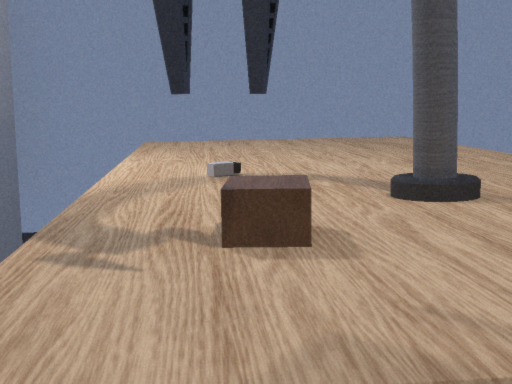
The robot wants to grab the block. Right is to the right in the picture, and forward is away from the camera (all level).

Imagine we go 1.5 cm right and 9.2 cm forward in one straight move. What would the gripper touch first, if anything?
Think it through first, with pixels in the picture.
Path of the gripper's tip: (221, 94) to (249, 95)
Height above the table: 10.4 cm to 10.4 cm
Nothing is in the way.
Answer: Nothing
